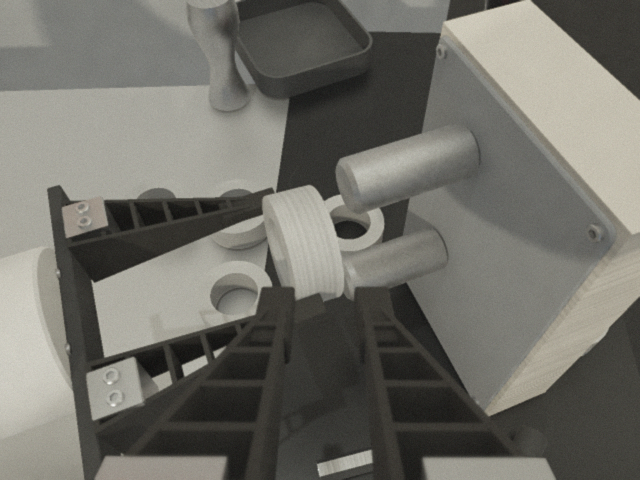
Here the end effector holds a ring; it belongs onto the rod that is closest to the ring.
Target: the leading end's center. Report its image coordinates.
(323, 241)
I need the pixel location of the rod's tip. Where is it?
(344, 188)
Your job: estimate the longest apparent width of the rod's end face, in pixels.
49 px
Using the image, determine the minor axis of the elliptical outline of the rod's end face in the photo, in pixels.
13 px
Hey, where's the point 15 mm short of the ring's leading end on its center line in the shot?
(290, 250)
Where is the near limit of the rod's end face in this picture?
(351, 185)
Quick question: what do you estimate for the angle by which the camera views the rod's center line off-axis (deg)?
75°
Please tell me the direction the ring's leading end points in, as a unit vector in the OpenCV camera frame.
[0.94, -0.26, 0.22]
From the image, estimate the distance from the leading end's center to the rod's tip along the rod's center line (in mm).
12.8 mm
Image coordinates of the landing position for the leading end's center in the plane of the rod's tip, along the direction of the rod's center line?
(350, 231)
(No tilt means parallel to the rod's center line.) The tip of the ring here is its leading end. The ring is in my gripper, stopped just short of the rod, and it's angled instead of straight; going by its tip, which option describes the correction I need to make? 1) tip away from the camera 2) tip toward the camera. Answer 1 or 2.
2
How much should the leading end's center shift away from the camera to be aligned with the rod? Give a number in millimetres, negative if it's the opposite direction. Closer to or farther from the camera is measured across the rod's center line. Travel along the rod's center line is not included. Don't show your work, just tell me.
-13.5
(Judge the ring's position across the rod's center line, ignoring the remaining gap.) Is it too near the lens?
No
